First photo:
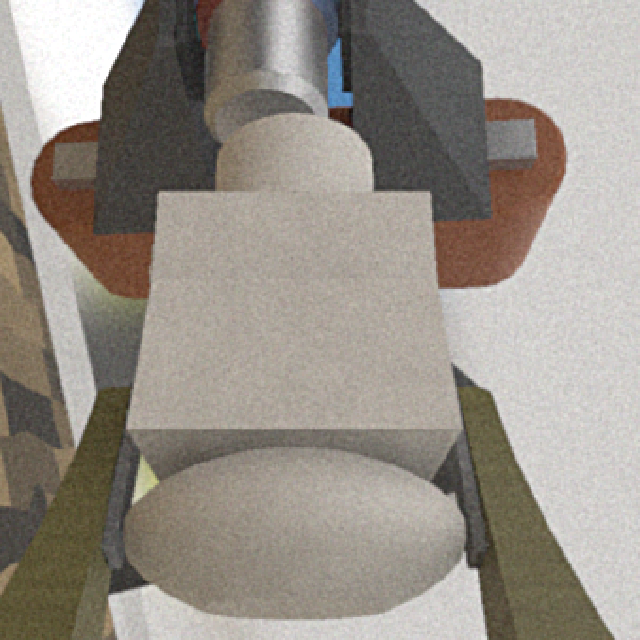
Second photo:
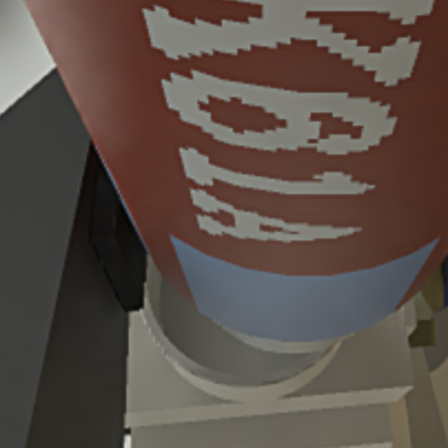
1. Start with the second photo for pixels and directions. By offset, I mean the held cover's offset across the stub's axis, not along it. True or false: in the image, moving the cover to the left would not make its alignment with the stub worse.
False
